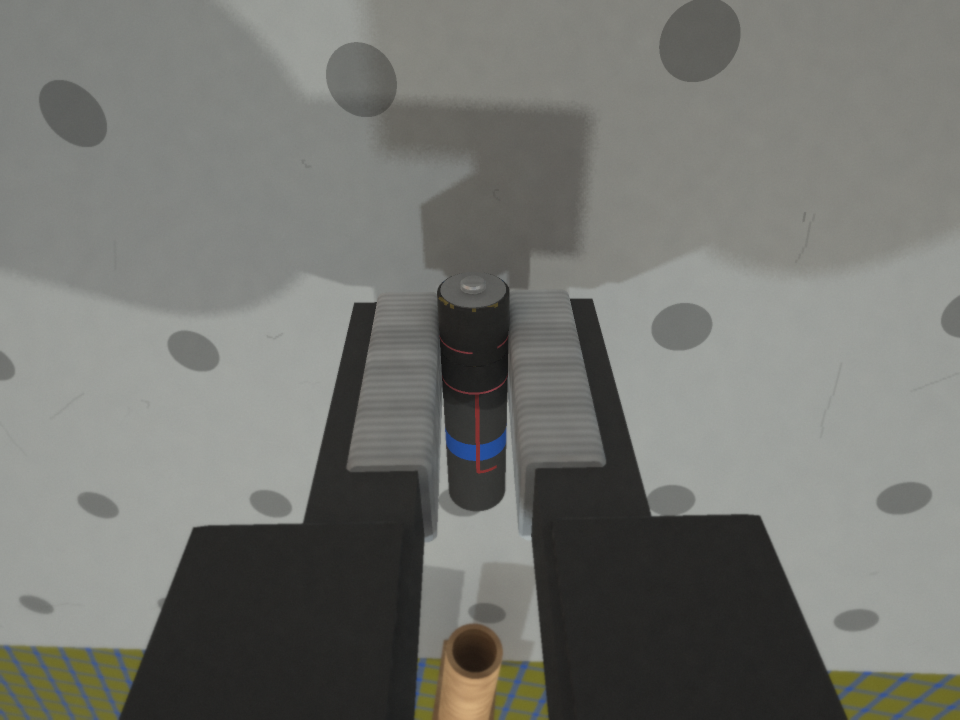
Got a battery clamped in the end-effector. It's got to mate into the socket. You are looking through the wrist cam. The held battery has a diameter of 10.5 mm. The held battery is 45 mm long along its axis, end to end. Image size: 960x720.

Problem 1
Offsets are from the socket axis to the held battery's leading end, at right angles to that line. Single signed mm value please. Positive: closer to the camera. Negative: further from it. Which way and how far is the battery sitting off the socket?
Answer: 4.3
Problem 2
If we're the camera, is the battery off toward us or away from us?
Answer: toward us
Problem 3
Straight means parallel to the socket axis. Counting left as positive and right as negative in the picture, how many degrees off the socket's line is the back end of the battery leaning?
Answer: 6°
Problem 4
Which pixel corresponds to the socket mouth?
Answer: (474, 650)
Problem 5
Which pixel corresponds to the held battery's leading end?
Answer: (477, 490)
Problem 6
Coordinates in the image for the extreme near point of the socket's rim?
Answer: (471, 672)
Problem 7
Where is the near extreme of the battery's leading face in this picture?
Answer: (473, 511)
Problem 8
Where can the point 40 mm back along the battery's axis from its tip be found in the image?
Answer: (473, 311)
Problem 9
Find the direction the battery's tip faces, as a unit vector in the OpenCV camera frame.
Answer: [0.01, 0.78, 0.62]
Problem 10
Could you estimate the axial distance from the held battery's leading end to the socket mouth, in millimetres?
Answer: 67.1 mm
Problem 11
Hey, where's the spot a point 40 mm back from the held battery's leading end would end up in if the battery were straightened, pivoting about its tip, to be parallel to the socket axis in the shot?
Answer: (500, 314)
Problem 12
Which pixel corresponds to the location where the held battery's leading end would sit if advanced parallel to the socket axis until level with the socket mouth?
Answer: (453, 663)
